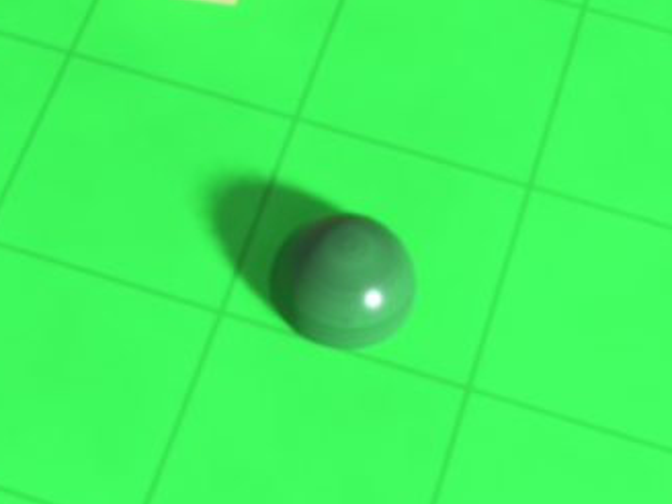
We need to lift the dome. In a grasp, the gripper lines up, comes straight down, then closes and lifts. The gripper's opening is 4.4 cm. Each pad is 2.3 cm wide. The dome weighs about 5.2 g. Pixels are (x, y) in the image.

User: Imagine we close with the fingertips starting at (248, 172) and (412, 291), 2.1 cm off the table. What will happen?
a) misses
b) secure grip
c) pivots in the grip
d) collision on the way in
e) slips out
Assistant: a
